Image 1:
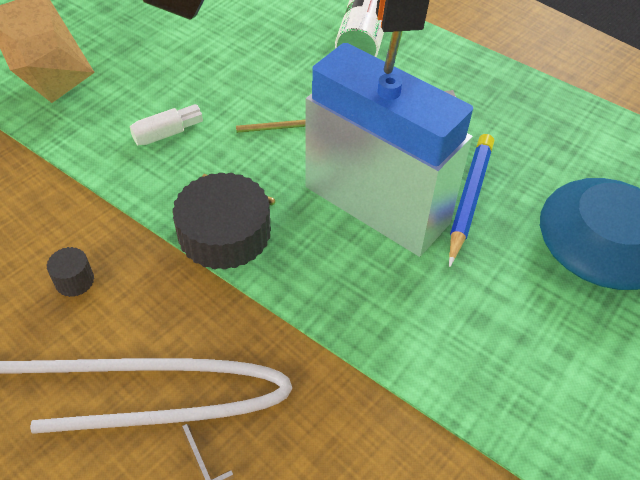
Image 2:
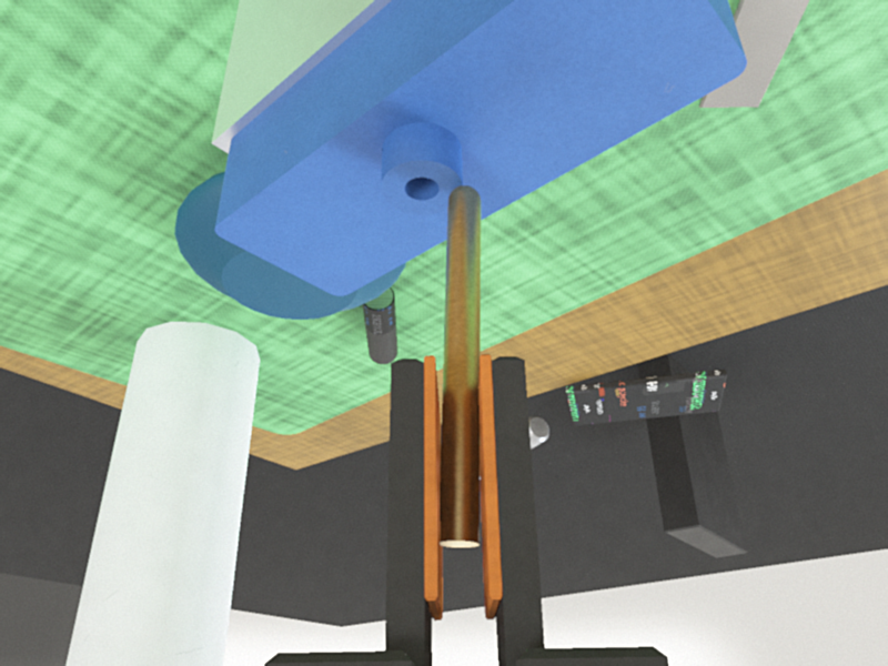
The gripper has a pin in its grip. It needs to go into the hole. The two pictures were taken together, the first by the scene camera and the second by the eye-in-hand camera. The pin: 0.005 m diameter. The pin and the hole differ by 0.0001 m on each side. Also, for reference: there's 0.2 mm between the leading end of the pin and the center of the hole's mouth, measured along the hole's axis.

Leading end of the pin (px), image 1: (387, 72)
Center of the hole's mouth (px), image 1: (390, 80)
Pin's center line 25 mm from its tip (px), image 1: (397, 33)
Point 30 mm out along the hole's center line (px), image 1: (396, 32)
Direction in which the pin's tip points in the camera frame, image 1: [-0.12, 0.59, 0.80]
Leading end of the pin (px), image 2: (464, 188)
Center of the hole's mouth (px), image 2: (421, 189)
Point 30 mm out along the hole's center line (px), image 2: (421, 366)
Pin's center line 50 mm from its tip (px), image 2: (458, 527)
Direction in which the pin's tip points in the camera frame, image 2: [0.03, -0.91, 0.41]
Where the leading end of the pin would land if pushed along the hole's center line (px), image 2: (464, 187)
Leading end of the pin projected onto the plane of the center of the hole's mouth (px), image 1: (387, 73)
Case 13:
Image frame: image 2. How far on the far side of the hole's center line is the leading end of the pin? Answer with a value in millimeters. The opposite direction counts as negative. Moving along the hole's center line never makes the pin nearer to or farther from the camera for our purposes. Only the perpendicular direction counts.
0
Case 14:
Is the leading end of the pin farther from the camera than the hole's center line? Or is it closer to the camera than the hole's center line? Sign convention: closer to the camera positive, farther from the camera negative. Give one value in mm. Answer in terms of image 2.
0
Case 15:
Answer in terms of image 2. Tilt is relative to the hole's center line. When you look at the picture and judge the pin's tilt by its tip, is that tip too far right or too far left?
The tip is too far right.
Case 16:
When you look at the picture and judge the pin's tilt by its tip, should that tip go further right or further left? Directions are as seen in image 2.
The tip should go further left.
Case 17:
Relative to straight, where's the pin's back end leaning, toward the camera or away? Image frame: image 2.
It's leaning away from the camera.
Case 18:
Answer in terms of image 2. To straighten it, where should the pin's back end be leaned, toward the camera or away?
It should be leaned toward the camera.
